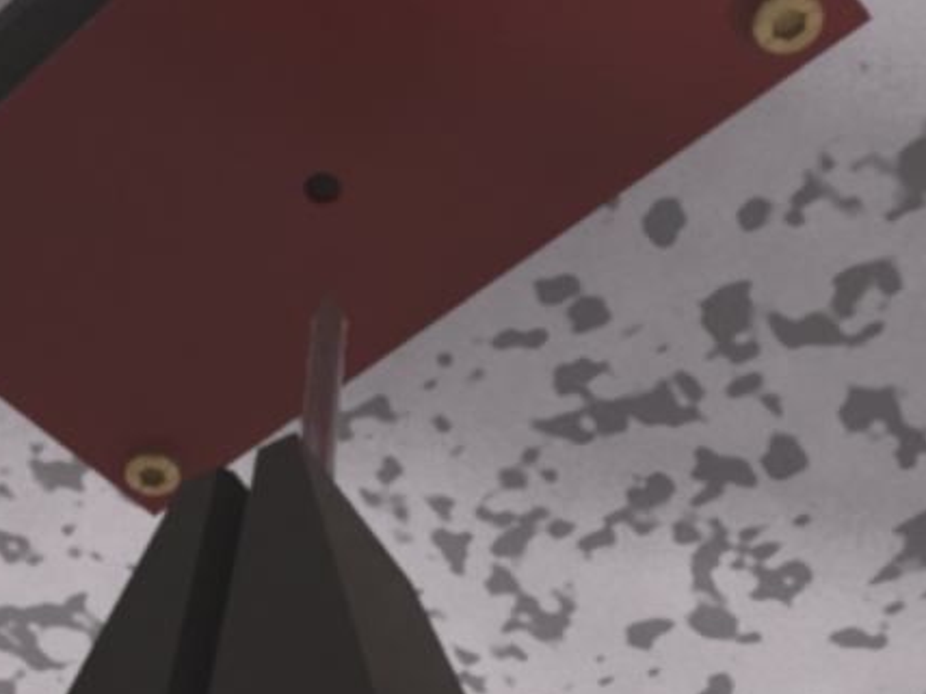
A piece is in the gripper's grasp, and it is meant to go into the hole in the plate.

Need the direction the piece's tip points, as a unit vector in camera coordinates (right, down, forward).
[0.09, -0.66, 0.75]
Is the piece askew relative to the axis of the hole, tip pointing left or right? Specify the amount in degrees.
right, 2 deg
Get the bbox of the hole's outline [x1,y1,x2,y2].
[303, 172, 341, 204]
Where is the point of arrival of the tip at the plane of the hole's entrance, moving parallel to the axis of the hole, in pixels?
(332, 221)
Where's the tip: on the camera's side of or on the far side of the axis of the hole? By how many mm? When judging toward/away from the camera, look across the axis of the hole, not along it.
far side, 3.8 mm
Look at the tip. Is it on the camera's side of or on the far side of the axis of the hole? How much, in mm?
far side, 3.8 mm
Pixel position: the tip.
(331, 292)
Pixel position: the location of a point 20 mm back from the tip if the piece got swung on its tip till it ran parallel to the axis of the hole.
(329, 429)
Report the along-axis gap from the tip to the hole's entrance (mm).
12.2 mm
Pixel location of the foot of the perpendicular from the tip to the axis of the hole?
(320, 258)
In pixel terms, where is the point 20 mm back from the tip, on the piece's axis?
(319, 433)
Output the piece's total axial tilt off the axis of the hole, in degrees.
3 deg
